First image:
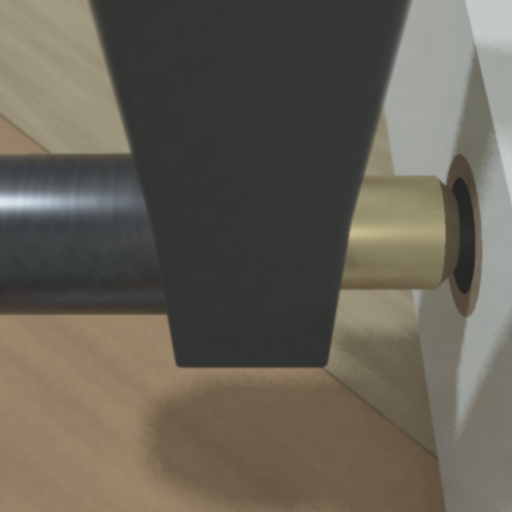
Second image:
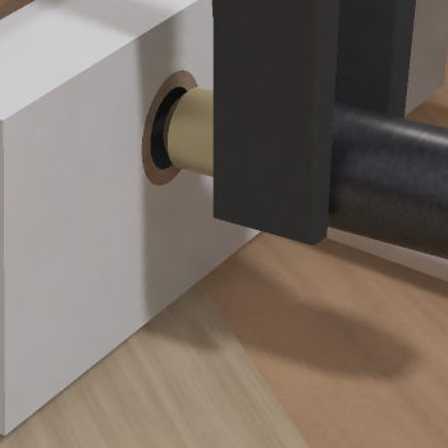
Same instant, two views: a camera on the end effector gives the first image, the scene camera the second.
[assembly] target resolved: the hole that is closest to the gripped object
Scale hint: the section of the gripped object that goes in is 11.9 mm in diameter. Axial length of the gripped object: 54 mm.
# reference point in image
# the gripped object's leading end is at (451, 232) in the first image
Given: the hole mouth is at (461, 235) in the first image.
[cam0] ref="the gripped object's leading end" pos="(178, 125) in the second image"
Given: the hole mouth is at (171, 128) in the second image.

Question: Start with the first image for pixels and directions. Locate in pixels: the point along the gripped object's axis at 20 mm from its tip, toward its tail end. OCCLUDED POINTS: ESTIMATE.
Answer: (258, 233)
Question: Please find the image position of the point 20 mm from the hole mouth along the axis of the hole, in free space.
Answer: (270, 243)
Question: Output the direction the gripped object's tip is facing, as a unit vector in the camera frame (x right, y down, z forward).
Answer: [1.00, -0.01, -0.03]
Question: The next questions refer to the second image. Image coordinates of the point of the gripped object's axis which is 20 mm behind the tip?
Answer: (303, 156)
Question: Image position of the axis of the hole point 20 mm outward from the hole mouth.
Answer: (298, 158)
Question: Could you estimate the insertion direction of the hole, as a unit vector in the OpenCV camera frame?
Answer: [-0.79, -0.23, 0.57]
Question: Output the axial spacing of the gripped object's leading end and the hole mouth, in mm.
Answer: 1.2
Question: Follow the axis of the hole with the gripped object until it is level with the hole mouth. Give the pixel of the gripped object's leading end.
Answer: (171, 123)
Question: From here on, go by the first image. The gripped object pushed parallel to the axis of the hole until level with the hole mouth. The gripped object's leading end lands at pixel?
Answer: (462, 231)
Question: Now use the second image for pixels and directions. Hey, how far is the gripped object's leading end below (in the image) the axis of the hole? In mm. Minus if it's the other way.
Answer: -0.7
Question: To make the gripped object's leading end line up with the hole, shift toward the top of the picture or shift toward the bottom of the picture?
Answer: Down
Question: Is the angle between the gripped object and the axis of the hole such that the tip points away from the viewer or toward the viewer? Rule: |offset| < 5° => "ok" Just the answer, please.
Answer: ok
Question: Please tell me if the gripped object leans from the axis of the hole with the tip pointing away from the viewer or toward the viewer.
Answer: Away
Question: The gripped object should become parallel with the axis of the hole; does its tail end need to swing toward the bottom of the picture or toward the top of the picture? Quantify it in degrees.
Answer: 1° up
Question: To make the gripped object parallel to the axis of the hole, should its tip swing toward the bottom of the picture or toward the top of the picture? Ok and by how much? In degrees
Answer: 1° down
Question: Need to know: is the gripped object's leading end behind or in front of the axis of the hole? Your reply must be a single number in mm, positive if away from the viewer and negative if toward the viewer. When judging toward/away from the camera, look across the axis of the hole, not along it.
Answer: -0.3
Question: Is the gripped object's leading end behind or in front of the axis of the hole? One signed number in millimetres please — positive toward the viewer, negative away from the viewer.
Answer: 0.3
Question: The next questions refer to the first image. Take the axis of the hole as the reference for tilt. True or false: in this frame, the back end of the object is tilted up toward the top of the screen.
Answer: True
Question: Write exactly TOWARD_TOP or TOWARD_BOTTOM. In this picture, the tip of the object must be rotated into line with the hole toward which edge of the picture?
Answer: TOWARD_TOP
